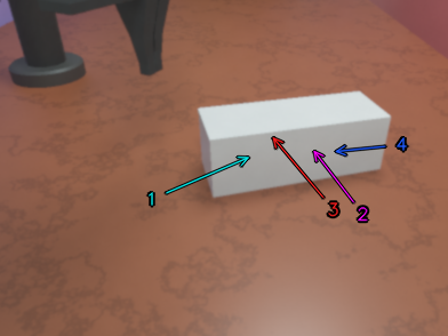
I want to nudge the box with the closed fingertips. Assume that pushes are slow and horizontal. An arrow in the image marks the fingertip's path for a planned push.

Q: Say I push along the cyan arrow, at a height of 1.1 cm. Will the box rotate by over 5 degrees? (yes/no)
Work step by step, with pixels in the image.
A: The push goes from (166, 193) to (247, 157).
In the image, it goes mostly right.
The center of mass is at (292, 139). Projected to the push's height, it's at (291, 155).
The push's line passes above the center of mass.
Pushing right, above the center of mass, turns it clockwise.
Answer: yes
